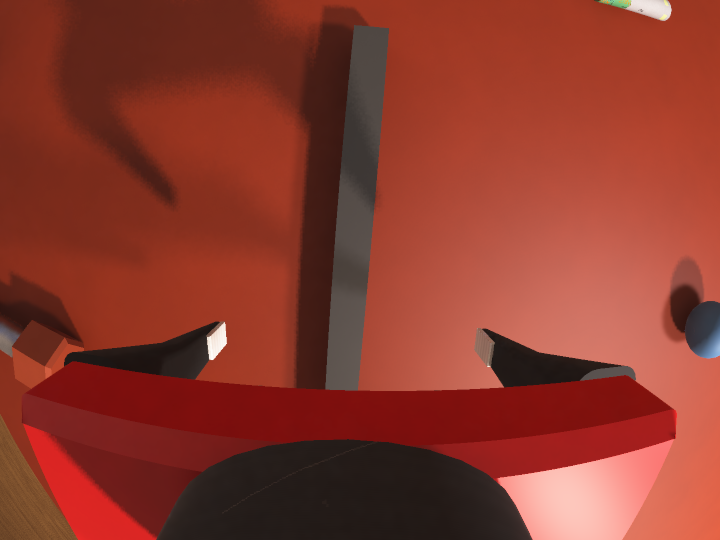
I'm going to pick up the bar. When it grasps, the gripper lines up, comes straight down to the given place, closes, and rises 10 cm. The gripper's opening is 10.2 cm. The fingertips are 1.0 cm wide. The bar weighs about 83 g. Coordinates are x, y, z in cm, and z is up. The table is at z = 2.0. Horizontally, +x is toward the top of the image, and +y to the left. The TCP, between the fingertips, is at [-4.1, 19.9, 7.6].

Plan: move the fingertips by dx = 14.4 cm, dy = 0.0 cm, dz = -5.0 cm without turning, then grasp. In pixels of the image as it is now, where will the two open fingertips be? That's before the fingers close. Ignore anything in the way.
[256, 34] and [448, 38]

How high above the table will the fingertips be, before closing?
0.7 cm

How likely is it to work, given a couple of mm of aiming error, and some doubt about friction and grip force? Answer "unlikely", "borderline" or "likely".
borderline
